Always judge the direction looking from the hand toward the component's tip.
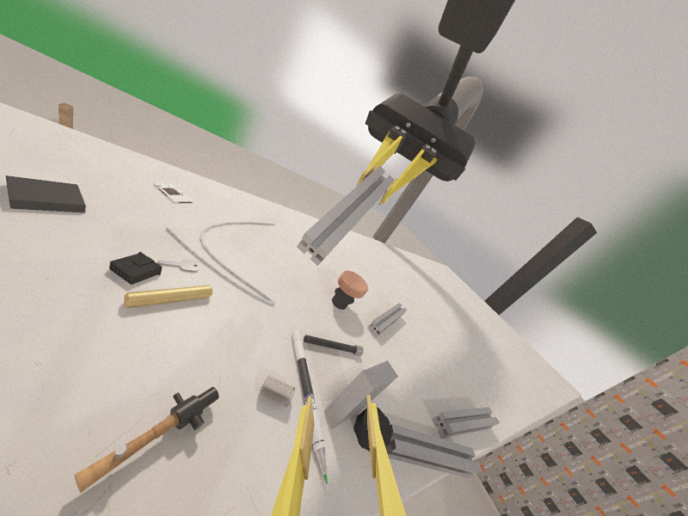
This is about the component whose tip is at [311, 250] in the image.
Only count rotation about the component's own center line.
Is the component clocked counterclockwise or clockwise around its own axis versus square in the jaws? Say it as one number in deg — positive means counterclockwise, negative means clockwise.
11
